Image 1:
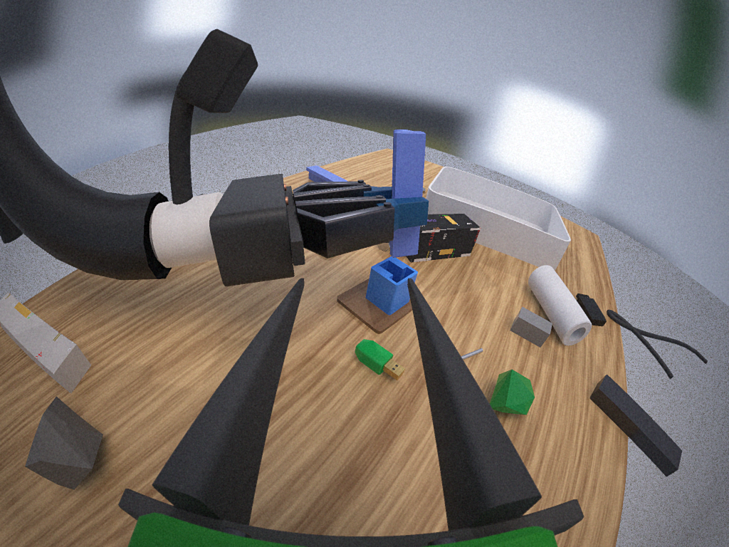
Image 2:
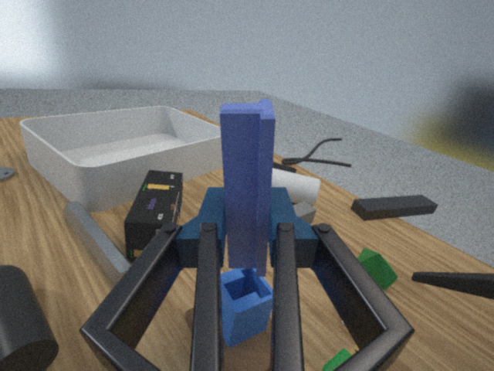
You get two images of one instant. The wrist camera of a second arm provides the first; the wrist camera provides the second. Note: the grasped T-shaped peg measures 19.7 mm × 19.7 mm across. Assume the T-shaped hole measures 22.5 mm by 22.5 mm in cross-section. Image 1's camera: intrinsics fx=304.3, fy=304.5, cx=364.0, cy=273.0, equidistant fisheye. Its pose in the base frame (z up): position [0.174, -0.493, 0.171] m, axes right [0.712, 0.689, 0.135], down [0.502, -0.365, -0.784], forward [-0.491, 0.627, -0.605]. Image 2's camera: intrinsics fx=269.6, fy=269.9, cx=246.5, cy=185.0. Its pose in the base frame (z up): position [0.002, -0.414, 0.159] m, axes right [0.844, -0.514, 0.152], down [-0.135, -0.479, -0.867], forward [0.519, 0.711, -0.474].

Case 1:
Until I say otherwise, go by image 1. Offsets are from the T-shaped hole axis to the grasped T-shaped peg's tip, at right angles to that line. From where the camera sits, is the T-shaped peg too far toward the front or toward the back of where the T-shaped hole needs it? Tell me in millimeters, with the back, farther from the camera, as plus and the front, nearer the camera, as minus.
+1.9 mm

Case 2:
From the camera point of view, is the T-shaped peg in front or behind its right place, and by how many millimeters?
Behind, 1.9 mm

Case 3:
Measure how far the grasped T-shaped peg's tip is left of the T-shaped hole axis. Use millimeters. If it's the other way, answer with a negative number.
-0.5

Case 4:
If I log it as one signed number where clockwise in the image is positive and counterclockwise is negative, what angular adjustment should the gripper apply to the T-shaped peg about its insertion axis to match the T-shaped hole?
-31°

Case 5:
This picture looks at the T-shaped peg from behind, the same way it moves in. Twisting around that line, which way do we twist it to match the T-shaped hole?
Counterclockwise.

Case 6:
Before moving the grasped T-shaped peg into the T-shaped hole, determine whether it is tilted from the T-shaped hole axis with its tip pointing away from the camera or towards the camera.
towards

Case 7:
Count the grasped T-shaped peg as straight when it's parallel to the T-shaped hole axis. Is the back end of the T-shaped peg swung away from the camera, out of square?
Yes

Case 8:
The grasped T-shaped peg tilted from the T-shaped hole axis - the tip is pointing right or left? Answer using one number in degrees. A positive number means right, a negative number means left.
+9

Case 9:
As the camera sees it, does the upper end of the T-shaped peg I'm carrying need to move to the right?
Yes
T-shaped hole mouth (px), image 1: (394, 269)
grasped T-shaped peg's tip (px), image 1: (400, 251)
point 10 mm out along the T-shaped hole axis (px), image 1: (397, 259)
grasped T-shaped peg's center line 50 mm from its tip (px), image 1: (403, 185)
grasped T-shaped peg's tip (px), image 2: (246, 263)
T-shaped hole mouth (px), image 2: (245, 285)
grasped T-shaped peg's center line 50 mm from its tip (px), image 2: (246, 189)
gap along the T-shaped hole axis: 16.4 mm
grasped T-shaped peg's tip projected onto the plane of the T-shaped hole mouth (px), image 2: (242, 283)
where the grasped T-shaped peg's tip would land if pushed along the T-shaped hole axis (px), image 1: (395, 268)

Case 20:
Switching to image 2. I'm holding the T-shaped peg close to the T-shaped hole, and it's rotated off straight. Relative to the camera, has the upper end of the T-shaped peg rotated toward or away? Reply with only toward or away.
toward

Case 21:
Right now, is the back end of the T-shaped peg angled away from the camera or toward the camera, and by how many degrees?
Toward the camera, 7 degrees

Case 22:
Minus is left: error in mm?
-1.6 mm

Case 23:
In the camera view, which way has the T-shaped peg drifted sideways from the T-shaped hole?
To the left
